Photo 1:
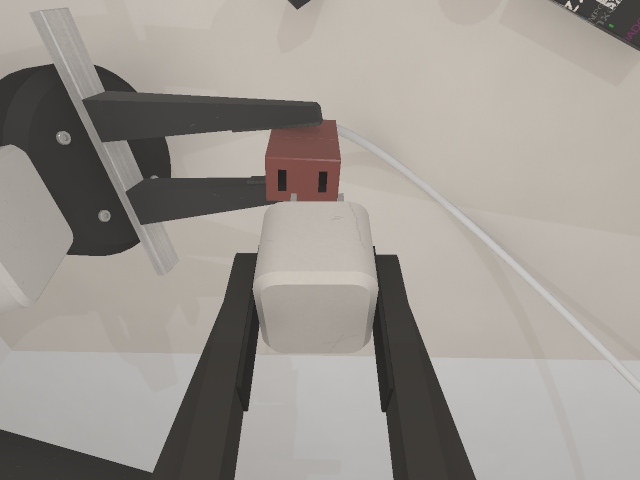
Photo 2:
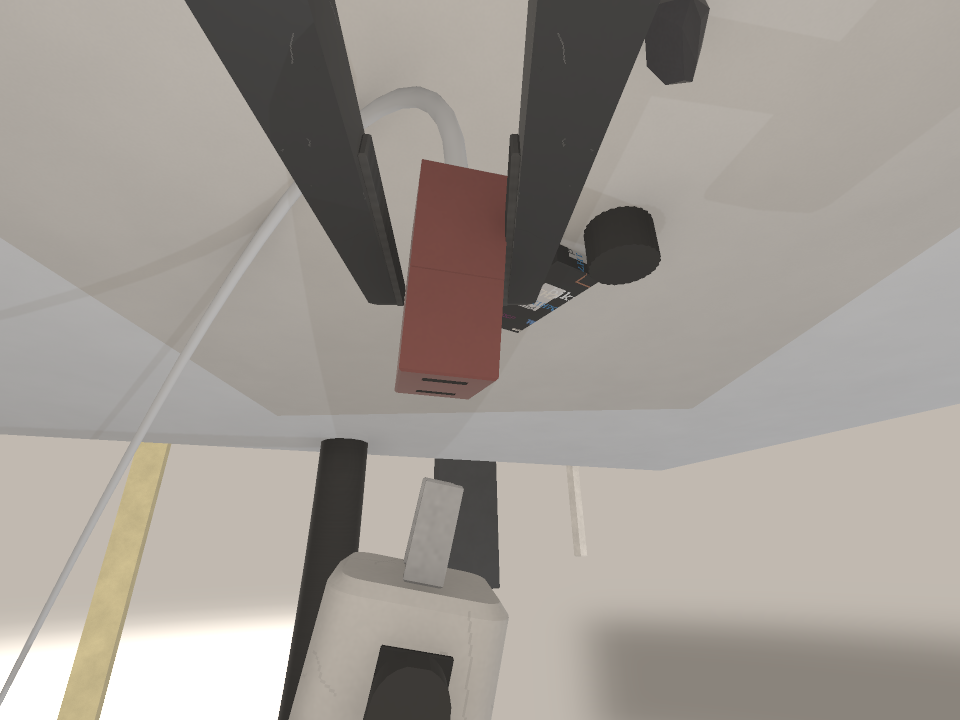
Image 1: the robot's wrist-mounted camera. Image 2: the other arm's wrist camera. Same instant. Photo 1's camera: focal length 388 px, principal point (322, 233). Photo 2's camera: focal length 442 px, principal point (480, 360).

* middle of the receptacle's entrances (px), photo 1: (302, 181)
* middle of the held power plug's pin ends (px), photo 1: (317, 201)
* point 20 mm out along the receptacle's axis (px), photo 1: (300, 215)
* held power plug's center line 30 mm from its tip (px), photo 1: (316, 287)
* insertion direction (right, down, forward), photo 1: [-0.02, -0.58, 0.82]
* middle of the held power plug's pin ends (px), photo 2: (442, 481)
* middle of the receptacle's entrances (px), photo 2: (439, 387)
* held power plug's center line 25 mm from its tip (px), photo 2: (407, 636)
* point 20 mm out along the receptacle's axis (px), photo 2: (429, 507)
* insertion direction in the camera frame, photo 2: [0.07, -0.97, 0.23]
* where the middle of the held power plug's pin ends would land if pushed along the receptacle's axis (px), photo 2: (449, 392)
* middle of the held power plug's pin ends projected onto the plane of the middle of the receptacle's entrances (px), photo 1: (317, 175)

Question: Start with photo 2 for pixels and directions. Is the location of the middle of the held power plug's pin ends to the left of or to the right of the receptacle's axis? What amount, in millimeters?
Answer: right, 2 mm

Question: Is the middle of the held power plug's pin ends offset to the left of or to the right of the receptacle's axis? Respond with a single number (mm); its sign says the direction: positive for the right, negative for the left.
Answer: 2

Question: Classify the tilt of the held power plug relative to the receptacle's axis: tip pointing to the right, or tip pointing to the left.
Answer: right

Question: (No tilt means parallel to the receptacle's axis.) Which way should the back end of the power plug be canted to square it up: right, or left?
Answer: It should be canted right.

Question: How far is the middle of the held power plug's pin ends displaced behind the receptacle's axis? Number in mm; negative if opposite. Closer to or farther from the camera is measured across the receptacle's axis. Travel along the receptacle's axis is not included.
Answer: 5

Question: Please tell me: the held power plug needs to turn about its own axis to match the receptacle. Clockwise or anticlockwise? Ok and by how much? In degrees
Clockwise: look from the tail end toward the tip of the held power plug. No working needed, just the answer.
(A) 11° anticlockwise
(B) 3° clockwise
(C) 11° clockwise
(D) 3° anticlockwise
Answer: B

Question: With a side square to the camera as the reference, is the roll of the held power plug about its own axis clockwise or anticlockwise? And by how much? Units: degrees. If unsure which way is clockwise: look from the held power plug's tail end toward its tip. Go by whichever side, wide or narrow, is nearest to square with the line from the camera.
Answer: clockwise, 5°

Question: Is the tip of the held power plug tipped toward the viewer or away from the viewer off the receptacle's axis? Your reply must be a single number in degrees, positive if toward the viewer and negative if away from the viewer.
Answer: -1

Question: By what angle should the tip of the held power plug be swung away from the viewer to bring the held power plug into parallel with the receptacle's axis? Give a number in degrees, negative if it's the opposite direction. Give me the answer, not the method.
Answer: -1
